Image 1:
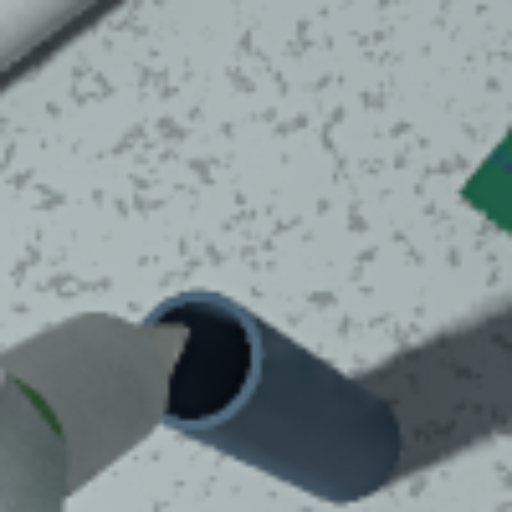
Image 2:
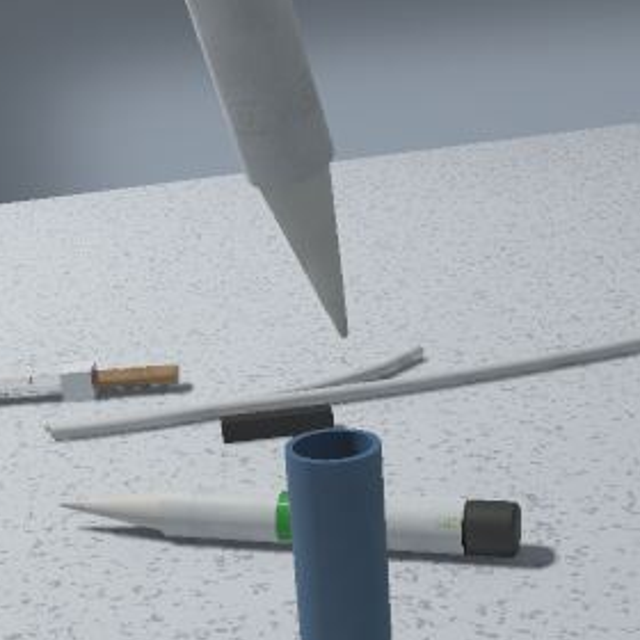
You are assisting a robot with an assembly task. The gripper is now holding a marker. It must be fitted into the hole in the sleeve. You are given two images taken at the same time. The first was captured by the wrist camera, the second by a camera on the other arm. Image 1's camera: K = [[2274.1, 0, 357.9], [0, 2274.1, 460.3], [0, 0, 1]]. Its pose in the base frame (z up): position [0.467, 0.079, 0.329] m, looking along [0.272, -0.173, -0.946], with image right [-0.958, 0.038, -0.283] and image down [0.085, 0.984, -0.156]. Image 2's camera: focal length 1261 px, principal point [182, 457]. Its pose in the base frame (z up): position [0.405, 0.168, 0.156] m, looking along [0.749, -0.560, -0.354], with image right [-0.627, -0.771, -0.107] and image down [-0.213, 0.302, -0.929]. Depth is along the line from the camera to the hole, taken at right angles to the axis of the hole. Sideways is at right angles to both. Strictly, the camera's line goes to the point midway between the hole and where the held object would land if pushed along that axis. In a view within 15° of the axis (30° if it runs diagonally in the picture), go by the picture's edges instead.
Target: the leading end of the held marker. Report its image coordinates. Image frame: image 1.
[182, 332]
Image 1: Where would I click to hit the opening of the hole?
[194, 360]
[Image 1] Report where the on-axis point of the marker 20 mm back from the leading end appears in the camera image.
[134, 361]
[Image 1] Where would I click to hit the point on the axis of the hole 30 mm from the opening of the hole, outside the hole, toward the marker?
[98, 306]
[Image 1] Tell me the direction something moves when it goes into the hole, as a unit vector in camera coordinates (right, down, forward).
[0.28, 0.16, 0.95]
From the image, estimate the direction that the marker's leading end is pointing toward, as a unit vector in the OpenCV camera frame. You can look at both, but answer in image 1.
[0.17, -0.21, 0.96]
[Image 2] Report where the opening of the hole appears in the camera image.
[332, 445]
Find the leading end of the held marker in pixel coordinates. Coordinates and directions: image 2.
[344, 335]
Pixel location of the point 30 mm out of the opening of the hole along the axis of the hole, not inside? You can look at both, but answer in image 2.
[321, 283]
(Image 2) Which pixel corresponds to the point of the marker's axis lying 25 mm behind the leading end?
[305, 211]
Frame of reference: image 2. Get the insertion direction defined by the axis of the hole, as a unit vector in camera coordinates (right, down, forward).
[0.11, 0.93, 0.35]
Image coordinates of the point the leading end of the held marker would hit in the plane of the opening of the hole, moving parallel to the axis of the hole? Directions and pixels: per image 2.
[352, 456]
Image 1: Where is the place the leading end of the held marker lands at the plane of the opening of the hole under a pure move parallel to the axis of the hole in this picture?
[247, 370]
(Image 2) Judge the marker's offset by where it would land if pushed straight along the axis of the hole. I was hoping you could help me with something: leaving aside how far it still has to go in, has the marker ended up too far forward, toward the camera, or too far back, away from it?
forward
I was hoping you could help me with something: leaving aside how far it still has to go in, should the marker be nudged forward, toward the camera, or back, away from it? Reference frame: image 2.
back
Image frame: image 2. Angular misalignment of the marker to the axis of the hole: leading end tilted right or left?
Right
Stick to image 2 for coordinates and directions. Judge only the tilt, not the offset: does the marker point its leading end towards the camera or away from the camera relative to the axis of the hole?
Away
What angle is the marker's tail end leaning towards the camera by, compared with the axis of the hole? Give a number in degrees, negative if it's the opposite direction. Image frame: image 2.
+19
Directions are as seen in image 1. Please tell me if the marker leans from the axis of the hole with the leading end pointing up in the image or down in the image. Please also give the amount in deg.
15° up
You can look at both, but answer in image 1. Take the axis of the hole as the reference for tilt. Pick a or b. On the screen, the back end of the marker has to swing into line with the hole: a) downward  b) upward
b
